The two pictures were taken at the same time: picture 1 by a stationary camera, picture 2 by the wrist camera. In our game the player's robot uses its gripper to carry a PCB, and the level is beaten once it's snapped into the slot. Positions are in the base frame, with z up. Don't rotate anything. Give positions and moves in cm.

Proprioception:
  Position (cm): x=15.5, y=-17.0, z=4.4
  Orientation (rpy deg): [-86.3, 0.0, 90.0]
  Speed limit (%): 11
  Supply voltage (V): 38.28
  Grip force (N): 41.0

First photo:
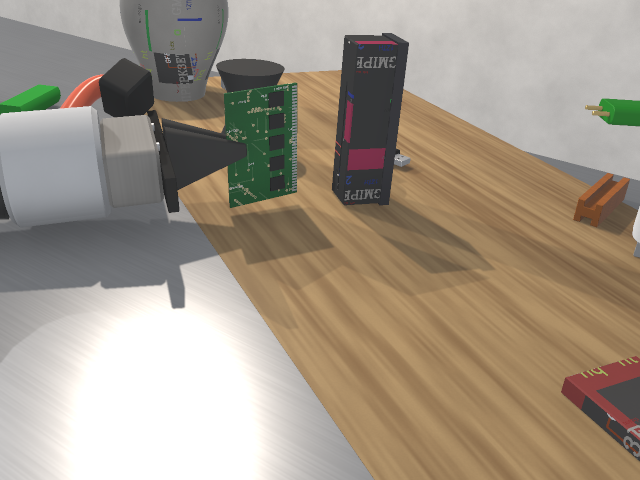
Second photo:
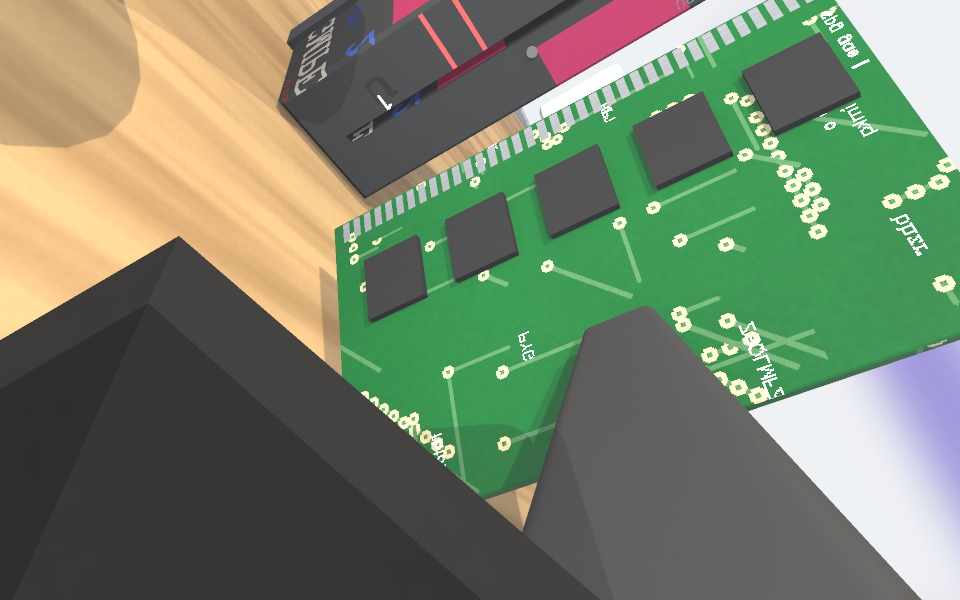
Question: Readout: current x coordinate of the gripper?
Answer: 15.5
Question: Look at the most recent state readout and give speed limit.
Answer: 11%
